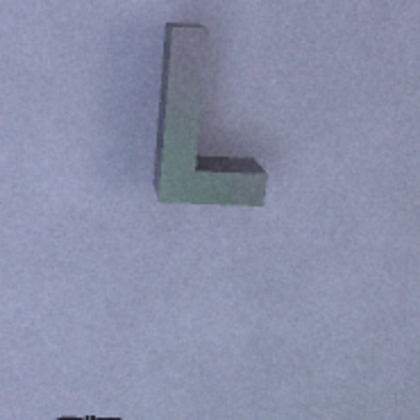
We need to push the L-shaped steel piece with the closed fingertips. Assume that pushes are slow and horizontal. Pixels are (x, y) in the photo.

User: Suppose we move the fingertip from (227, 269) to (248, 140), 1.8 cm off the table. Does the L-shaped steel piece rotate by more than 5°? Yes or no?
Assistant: Yes
